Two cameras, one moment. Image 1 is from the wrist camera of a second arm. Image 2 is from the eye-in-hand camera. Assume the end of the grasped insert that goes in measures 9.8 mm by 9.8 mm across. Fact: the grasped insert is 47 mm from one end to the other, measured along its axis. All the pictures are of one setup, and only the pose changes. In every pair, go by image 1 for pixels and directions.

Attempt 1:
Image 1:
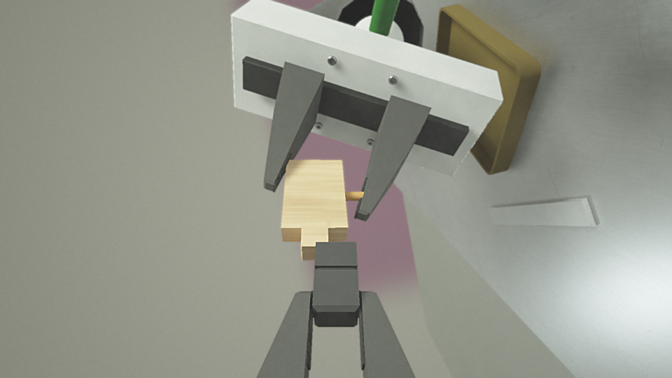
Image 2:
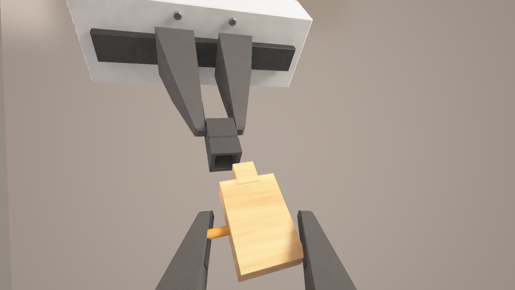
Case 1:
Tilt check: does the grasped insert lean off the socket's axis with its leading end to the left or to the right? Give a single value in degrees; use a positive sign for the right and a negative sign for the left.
3
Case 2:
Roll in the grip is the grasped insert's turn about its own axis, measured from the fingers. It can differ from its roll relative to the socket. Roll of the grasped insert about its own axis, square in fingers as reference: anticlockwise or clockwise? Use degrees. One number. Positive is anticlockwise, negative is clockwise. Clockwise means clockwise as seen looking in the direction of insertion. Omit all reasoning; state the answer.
-9
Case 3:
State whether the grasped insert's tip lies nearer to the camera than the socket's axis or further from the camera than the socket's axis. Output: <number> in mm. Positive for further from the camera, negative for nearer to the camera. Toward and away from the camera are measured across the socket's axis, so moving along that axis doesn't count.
3.4
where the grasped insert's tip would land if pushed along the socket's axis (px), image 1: (314, 258)

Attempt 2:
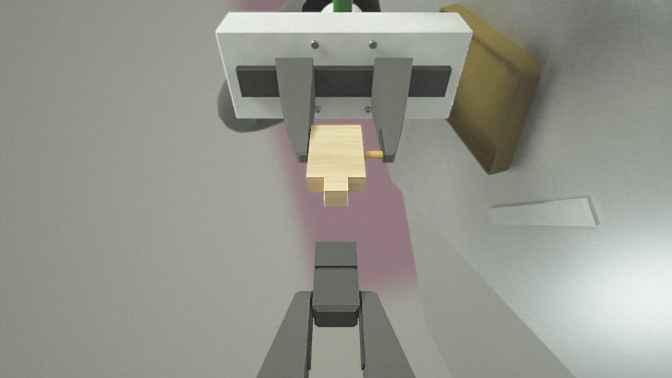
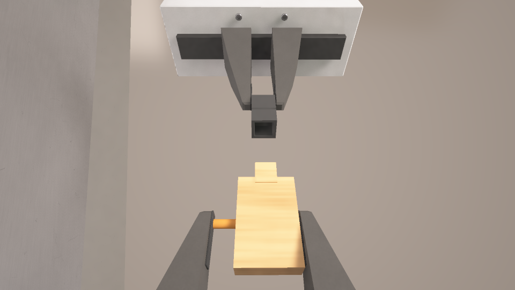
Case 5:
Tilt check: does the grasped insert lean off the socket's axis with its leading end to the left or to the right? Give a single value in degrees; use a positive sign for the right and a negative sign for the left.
0
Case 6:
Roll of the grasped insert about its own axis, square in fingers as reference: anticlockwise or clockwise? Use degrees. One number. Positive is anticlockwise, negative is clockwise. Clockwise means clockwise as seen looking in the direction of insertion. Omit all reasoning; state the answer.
0
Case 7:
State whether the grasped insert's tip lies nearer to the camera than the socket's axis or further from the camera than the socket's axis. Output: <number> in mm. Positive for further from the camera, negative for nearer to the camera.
0.0
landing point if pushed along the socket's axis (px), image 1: (336, 253)

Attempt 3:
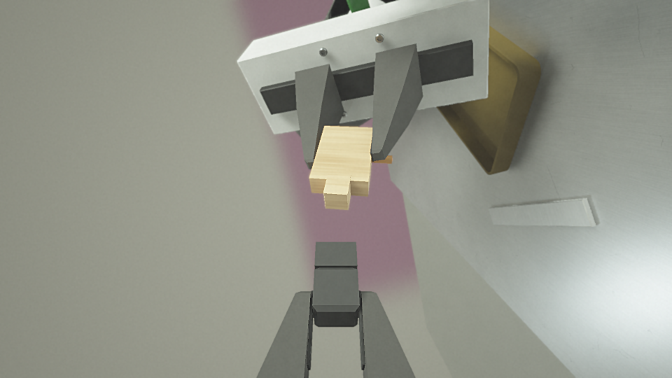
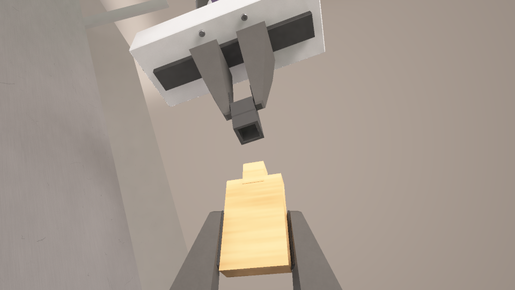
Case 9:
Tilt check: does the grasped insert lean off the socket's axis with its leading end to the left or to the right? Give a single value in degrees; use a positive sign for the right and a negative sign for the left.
-8
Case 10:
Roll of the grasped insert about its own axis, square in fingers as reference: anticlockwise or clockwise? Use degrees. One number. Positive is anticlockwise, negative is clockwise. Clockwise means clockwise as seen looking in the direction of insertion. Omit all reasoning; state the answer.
14
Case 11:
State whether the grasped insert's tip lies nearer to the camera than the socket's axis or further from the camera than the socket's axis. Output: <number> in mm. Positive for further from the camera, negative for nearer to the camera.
-0.1
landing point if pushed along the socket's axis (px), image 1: (336, 253)

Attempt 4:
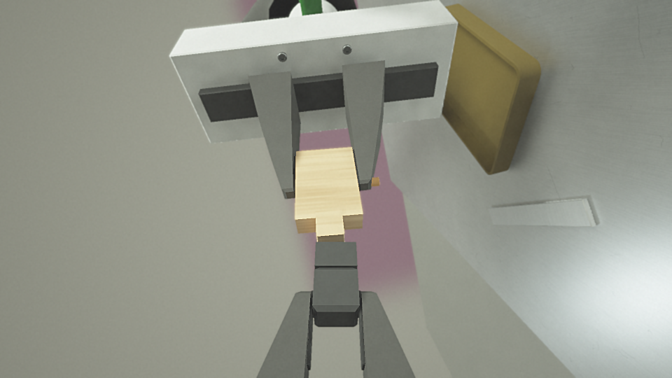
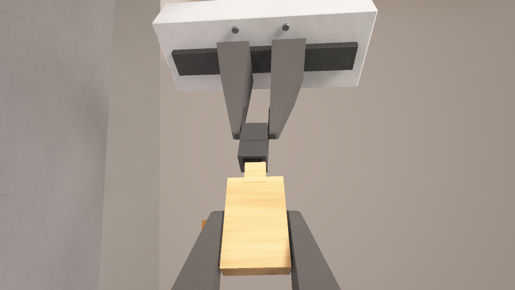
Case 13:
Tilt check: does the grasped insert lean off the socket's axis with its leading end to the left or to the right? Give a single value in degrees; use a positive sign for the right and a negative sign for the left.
4
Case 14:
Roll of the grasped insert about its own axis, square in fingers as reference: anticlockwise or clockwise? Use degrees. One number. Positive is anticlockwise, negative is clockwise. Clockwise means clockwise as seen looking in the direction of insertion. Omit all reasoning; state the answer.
3
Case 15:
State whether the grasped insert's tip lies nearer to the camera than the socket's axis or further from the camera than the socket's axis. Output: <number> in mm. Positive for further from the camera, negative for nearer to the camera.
-1.7
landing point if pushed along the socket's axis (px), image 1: (330, 250)

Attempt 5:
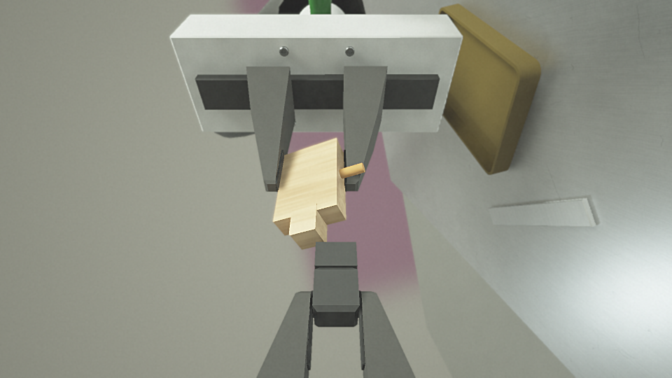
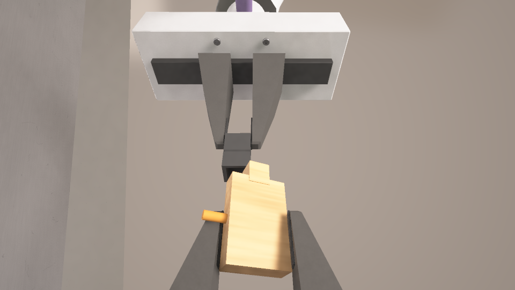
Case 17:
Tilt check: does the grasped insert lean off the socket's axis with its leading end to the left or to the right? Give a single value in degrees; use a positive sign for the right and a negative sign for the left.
0
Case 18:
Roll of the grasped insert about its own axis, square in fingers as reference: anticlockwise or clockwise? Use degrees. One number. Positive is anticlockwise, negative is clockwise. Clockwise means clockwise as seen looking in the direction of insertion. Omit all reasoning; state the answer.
-22
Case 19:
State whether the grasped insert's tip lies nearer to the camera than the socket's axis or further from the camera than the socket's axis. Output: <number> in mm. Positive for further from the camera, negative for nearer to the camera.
-6.1
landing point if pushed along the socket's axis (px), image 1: (307, 242)

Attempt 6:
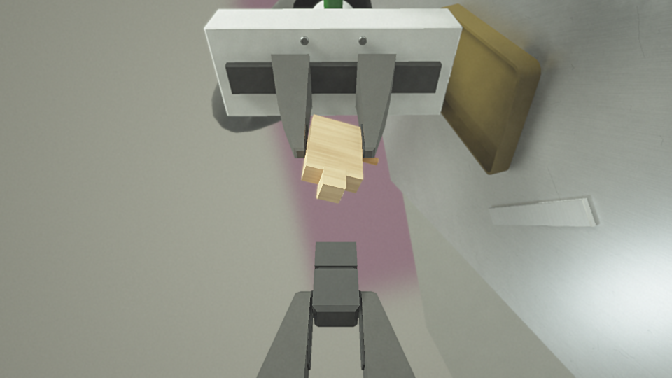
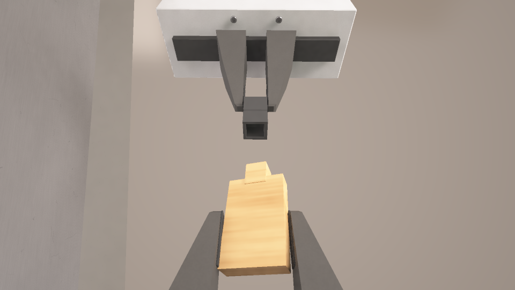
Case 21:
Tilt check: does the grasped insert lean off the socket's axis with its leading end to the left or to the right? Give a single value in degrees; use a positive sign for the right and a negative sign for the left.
-2
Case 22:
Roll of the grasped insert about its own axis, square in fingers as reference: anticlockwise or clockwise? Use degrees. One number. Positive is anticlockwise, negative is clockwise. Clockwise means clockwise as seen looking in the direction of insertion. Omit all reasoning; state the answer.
17
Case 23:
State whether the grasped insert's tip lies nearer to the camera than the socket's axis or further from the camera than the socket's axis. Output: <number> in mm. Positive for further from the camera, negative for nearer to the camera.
-1.7
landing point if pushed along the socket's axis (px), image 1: (330, 250)
